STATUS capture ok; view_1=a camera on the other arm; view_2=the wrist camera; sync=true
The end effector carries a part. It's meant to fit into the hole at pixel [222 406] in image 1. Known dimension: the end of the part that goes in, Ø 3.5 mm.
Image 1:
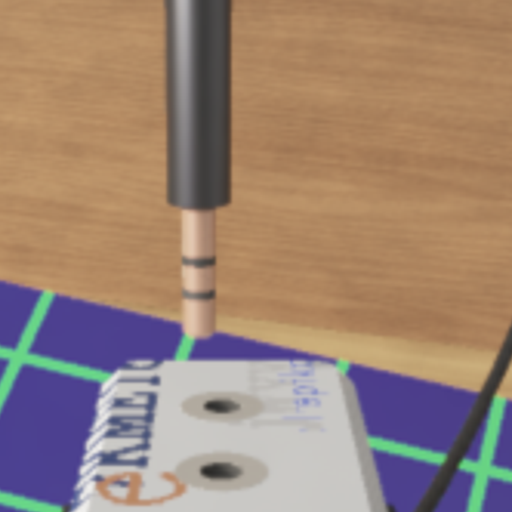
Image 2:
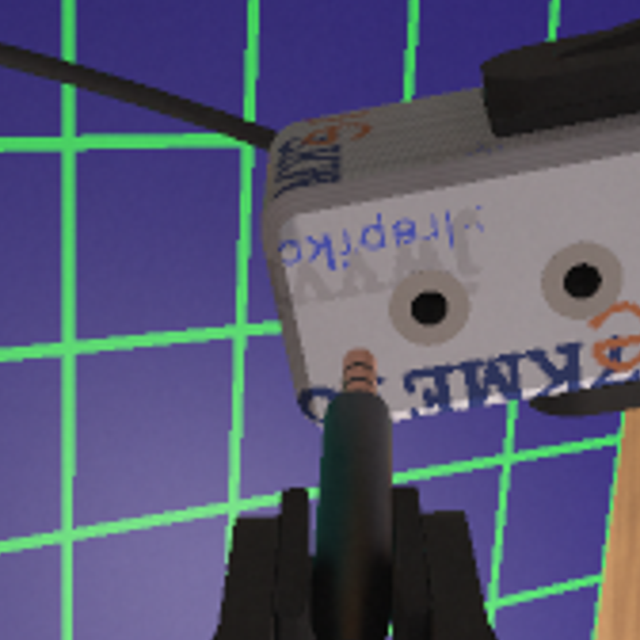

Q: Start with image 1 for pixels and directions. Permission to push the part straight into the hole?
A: Not yet. Shift the part 0.2 cm to the right and 0.8 cm nearer to the camera. Then slide it straight in.
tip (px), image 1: [199, 335]
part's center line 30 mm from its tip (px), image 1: [198, 36]
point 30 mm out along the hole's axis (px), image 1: [221, 103]
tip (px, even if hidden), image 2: [359, 361]
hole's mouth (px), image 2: [429, 308]
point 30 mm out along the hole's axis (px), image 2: [448, 434]
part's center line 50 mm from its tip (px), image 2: [350, 628]
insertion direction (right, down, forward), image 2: [0.00, -0.49, 0.87]
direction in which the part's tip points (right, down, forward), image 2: [0.03, -0.49, 0.87]
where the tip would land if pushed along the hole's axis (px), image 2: [358, 342]
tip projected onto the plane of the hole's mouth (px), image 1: [200, 379]

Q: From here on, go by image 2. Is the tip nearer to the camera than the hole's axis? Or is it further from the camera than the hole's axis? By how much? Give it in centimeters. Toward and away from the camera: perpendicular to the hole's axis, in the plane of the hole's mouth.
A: further, 0.3 cm

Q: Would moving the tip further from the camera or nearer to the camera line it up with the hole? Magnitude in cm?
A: nearer, 0.3 cm
